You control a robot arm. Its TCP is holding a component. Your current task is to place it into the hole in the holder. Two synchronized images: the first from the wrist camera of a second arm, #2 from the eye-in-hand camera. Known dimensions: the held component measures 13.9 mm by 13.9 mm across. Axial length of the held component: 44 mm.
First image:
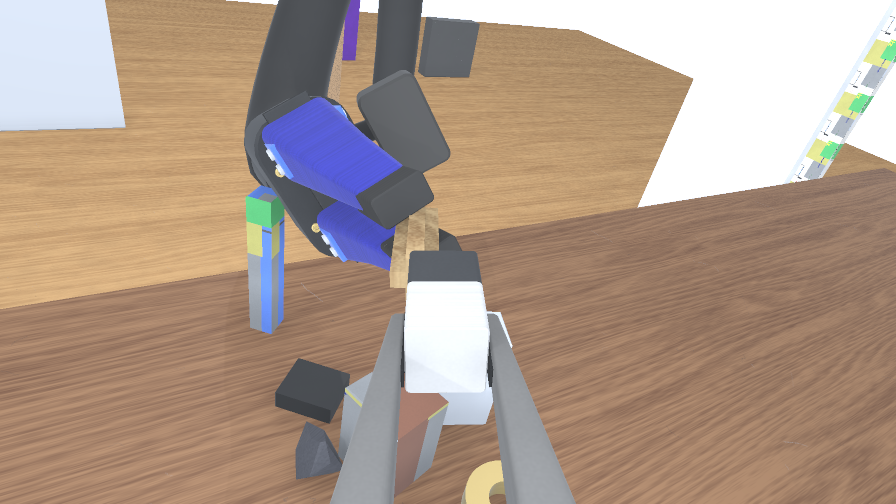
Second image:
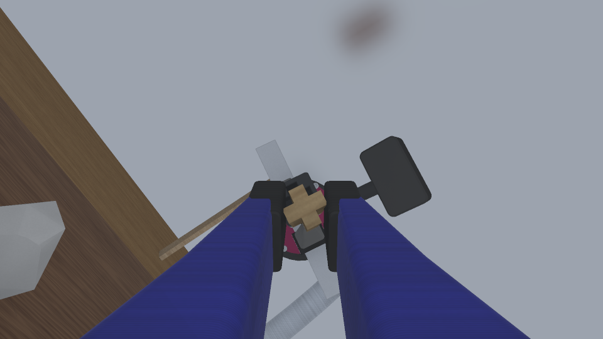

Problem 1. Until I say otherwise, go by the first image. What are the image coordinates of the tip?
(414, 280)
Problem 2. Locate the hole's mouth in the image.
(443, 279)
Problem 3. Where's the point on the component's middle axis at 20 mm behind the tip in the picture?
(416, 246)
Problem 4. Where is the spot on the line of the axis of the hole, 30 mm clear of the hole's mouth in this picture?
(441, 231)
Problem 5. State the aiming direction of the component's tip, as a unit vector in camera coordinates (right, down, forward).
[0.03, 0.48, -0.88]
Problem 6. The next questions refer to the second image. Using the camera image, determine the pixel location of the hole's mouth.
(297, 198)
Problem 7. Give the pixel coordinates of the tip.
(304, 215)
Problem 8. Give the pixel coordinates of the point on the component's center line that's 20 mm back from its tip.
(304, 211)
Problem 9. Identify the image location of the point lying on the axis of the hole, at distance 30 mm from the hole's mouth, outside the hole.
(296, 190)
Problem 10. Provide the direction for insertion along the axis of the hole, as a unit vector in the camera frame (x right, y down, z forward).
[0.00, 0.18, 0.98]
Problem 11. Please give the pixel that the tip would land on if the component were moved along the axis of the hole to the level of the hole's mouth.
(304, 215)
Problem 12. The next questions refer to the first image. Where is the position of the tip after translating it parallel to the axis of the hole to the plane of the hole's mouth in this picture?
(414, 280)
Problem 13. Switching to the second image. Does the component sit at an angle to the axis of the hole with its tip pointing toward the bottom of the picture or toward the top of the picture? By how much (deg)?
0 degrees
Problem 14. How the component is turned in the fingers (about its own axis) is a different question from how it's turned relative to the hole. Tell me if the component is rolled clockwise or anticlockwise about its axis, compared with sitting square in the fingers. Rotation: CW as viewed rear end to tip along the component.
Anticlockwise
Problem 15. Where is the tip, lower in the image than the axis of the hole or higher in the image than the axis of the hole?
Lower
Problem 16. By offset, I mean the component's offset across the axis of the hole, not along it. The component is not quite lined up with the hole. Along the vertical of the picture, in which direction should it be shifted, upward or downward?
Upward
